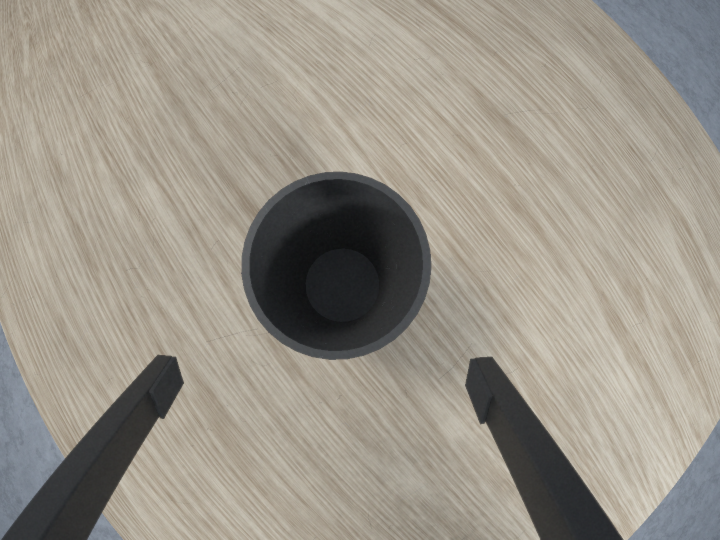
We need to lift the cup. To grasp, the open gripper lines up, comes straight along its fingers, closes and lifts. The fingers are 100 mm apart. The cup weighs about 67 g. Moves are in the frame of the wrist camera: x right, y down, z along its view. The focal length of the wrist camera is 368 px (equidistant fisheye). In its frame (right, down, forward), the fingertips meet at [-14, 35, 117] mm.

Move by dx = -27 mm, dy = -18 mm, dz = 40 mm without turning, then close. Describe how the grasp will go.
A finger hits the cup on the way in.

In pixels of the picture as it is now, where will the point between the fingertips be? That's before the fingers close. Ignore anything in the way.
[267, 309]

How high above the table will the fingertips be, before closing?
80 mm

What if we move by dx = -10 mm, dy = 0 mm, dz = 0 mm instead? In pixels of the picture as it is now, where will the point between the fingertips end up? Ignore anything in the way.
[289, 375]

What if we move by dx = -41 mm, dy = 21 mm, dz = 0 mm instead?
[207, 424]

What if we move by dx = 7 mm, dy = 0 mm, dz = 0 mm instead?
[340, 376]

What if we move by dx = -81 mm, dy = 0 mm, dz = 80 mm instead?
[197, 330]

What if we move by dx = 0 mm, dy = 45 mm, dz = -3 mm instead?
[322, 493]

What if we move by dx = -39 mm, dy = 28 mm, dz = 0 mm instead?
[217, 442]

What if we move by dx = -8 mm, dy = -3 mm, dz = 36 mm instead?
[309, 344]

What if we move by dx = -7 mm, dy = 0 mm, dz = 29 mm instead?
[308, 355]
